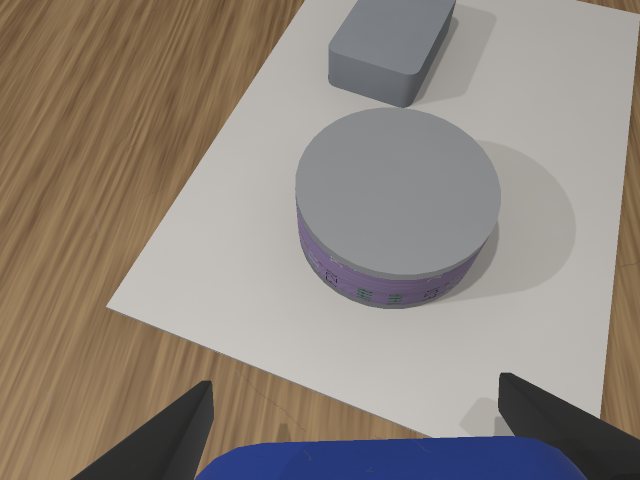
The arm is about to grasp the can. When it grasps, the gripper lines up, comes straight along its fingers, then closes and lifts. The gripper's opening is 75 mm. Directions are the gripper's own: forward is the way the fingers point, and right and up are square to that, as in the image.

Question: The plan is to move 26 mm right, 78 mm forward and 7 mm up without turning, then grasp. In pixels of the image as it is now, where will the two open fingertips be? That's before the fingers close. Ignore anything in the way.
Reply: (312, 287) and (490, 283)

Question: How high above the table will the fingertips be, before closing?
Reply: 12 mm

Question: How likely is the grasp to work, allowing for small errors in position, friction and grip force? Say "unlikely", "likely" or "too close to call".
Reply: unlikely

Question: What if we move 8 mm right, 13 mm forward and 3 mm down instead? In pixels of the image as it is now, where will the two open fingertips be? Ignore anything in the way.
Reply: (249, 384) and (508, 377)

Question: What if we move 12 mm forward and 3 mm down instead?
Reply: (222, 388) and (482, 381)
